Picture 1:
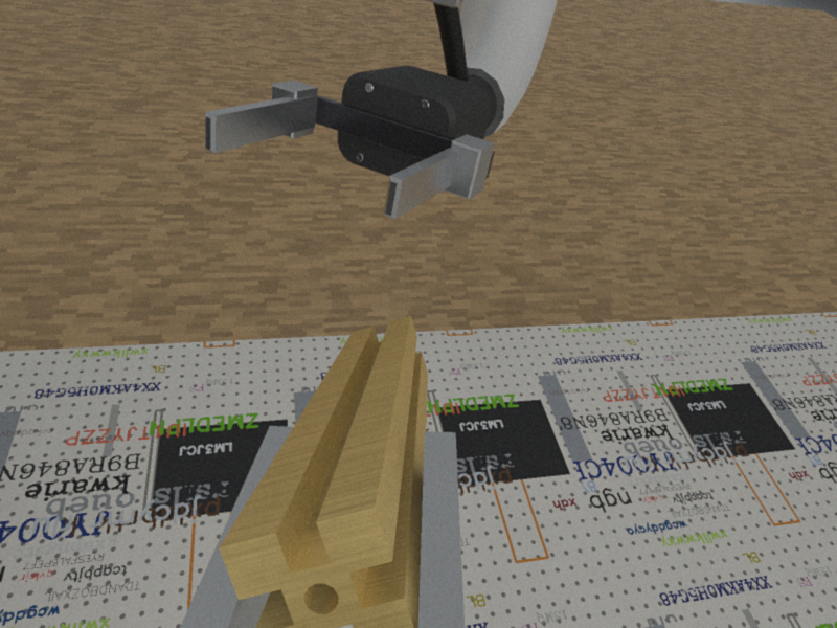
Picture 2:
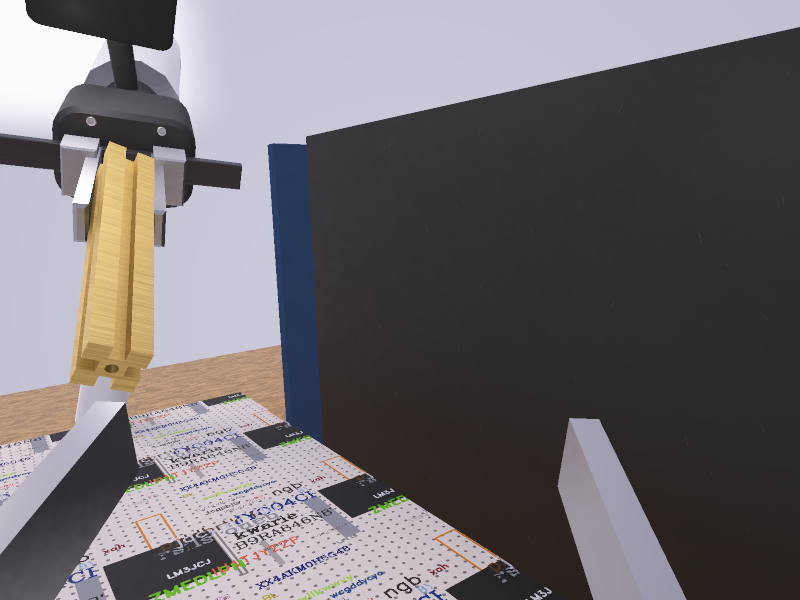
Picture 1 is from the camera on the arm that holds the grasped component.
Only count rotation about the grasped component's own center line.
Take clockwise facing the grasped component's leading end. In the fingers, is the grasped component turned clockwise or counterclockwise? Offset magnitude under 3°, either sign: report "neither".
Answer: Clockwise

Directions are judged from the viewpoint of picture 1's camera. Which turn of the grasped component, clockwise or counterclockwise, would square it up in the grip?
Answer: Clockwise

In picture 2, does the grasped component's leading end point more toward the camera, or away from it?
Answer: Toward

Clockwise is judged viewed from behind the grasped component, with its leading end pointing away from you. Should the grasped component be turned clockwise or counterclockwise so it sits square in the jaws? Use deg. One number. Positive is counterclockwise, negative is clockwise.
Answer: -18

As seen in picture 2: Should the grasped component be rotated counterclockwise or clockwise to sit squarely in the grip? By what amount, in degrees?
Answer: Counterclockwise, 18°
